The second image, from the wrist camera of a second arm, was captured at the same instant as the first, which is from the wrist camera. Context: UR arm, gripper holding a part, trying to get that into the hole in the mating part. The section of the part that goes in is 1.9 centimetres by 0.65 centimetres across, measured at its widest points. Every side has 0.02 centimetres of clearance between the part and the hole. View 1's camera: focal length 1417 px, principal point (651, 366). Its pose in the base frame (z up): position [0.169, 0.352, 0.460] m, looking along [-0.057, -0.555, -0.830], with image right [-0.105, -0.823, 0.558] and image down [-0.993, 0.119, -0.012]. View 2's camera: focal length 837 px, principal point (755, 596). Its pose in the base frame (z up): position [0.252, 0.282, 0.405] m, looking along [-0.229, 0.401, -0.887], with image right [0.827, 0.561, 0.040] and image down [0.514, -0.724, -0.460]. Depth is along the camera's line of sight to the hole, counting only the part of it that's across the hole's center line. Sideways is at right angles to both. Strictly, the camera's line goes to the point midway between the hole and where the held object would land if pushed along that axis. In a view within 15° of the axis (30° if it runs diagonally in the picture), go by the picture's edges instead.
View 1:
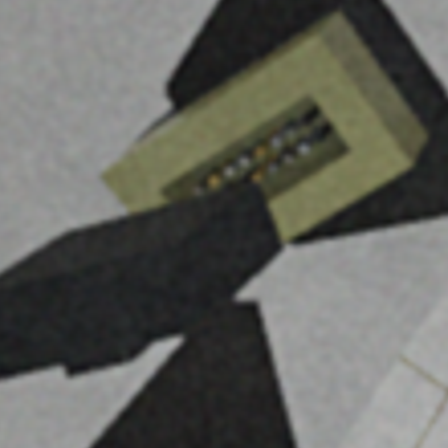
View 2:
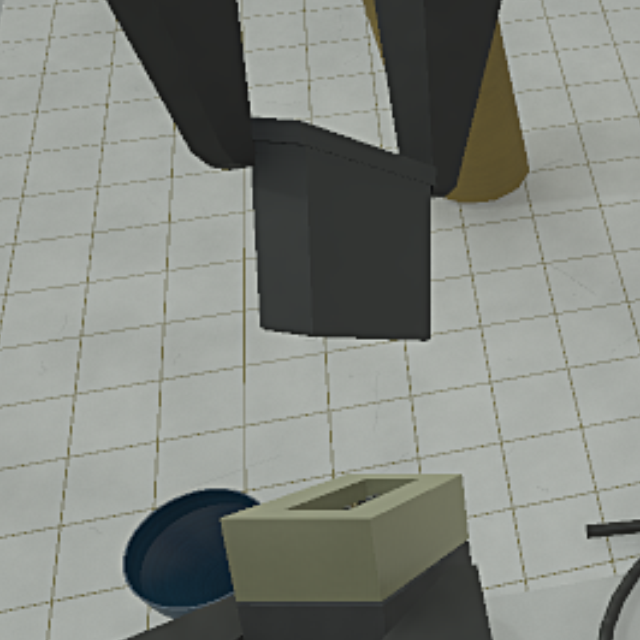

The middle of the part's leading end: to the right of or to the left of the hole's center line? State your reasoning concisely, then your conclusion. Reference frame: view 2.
Leading end at (352, 336), hole at (357, 493)
Gap along the axis ≈ 17.6 mm
Pushed straight in, it lands at (373, 490)
Its miss has a component of 16.6 px to the right
Scale that way ≈ 9.26 px/mm
Offset = 16.6 / 9.26 = 1.8 mm
Answer: right

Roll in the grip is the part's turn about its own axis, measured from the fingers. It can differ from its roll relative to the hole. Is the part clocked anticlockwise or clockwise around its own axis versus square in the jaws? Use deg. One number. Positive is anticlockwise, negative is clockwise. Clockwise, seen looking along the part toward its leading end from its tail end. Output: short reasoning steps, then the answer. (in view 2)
Across its leading end, its midline runs from (328, 332) to (377, 339)
Square in the fingers, that would run from (334, 333) to (370, 339)
So it's rolled about 15° anticlockwise
Answer: 15

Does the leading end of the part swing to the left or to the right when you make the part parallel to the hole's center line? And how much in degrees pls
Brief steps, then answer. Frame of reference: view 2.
Leading end at (352, 336)
10 mm back along its center line: (350, 241)
If it were straight, that would be at (339, 240)
The difference has a component of 10.7 px to the right
At about 10.11 px/mm, that's 10.7 / 10.11 = 1.1 mm
Its tail end leans asin(1.1 / 10) = 6° that way, so its leading end points to the left
Answer: right, 6 degrees

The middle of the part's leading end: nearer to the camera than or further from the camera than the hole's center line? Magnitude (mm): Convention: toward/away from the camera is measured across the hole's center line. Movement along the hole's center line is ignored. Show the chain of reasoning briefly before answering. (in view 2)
View 2: leading end at (352, 336), hole at (357, 493)
View 1: leading end at (176, 238), hole at (254, 170)
Let g be the gap along the axis, d the offset away from view 2's camera, and s the offset to the right in view 2
s ≈ 1.8 mm
In view 2 it looks 17.5 mm out along the axis: 0.99 g + 0.17 d = 17.5
In view 1 it looks 9.0 mm out along the axis: 0.45 g + 0.89 d + 0.13 s = 9.0
Solving: g = 17.5 mm, d = 1.0 mm
Answer: further, 1.0 mm

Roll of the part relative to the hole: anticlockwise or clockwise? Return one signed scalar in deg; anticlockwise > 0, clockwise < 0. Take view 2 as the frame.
-15

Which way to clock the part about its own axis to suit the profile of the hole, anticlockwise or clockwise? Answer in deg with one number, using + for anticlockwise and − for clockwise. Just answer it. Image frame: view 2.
15

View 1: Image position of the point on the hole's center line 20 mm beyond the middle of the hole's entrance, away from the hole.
(190, 251)

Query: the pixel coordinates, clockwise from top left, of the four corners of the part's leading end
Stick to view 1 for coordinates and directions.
(66, 230), (260, 178), (287, 248), (96, 296)

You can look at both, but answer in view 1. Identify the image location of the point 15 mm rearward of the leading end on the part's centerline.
(99, 296)

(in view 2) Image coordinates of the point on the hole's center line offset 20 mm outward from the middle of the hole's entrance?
(331, 313)

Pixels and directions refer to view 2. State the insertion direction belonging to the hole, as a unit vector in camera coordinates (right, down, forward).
[0.00, 0.95, 0.30]

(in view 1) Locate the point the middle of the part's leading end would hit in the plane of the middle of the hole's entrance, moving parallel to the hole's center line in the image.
(233, 168)

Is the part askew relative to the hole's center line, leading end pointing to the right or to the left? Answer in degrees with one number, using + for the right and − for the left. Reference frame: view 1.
4

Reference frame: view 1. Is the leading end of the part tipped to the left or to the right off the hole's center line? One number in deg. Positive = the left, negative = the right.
-4
